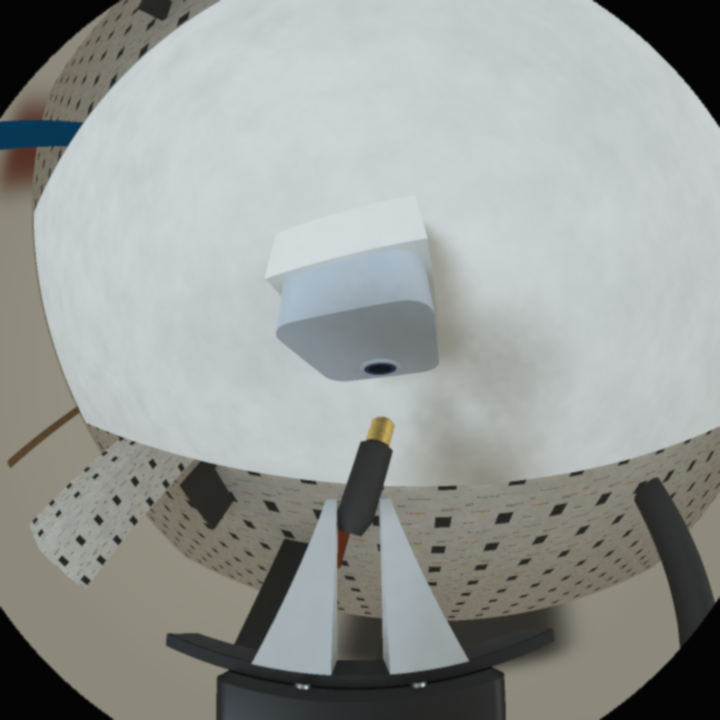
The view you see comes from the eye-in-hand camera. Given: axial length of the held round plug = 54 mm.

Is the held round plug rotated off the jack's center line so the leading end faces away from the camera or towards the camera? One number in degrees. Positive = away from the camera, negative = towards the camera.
14.4
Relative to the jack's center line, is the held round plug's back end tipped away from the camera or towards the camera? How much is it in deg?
towards, 14.4 deg
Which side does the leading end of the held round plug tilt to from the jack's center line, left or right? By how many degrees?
right, 16.2 deg
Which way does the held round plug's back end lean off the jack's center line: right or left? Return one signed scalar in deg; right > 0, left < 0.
-16.2
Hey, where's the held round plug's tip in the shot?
(384,420)
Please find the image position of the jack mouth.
(380,369)
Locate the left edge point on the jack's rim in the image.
(368,369)
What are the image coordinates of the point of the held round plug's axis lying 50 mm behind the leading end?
(352,525)
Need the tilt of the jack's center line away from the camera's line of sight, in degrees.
68.5 deg
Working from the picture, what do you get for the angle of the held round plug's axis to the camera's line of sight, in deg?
66.0 deg
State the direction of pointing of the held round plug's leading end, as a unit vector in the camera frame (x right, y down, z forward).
[0.29, -0.78, 0.56]
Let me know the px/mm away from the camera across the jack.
0.7
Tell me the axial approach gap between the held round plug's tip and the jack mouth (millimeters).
26.1 mm
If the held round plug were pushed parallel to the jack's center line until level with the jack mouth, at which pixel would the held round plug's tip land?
(381,368)
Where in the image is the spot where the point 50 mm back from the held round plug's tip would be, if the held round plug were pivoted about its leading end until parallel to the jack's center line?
(386,527)
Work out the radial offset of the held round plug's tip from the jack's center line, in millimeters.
1.4 mm
